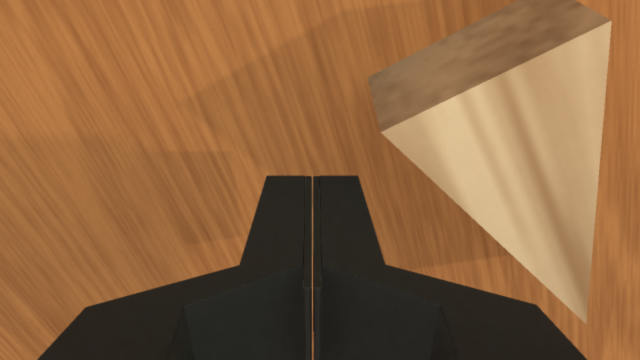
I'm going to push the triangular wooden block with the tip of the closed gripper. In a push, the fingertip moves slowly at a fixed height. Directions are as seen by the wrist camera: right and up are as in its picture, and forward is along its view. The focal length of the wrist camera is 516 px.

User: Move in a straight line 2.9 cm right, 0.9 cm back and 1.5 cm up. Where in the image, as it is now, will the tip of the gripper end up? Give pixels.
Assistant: (497, 131)

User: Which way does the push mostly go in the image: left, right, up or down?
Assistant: right

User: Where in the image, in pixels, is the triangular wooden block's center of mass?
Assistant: (506, 145)

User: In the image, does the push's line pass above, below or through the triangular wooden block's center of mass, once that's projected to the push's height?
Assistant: Above it

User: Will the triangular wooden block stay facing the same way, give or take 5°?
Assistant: No.
